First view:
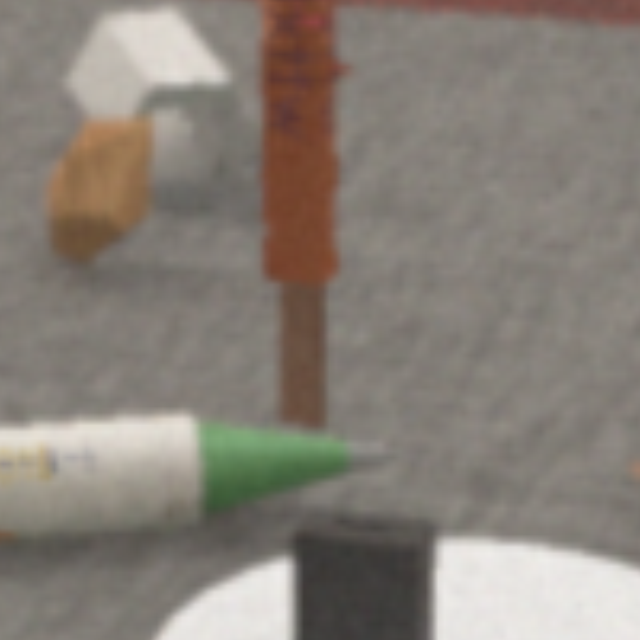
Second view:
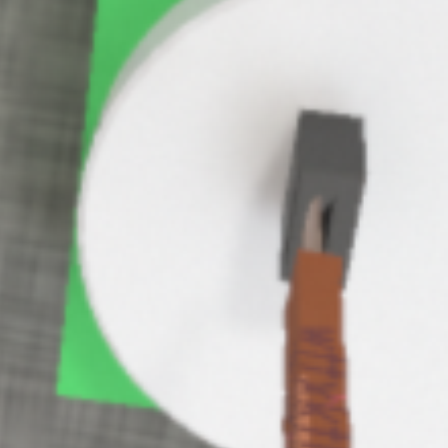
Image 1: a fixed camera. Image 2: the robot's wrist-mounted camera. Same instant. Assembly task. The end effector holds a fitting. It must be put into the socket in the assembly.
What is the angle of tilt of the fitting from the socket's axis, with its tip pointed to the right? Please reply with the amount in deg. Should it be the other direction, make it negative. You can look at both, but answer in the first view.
1

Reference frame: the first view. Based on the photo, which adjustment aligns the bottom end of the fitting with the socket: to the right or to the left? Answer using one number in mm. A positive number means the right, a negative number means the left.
6

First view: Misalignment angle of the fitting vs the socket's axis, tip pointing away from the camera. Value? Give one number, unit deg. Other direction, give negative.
-1
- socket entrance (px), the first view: [364, 525]
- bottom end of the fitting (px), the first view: [301, 425]
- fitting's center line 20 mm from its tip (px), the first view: [299, 217]
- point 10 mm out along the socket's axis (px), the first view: [366, 425]
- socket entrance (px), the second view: [322, 230]
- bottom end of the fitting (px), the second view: [310, 217]
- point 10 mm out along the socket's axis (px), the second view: [322, 275]
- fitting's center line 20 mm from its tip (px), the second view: [312, 314]
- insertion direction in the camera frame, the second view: [0.11, -0.49, 0.86]
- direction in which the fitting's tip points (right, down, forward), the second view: [0.10, -0.47, 0.87]
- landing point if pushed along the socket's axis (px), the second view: [310, 174]
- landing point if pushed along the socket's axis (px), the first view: [300, 526]

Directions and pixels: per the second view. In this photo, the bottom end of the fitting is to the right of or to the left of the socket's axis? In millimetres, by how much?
1 mm left

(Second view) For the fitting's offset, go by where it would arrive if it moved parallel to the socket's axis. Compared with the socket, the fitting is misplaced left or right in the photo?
Left
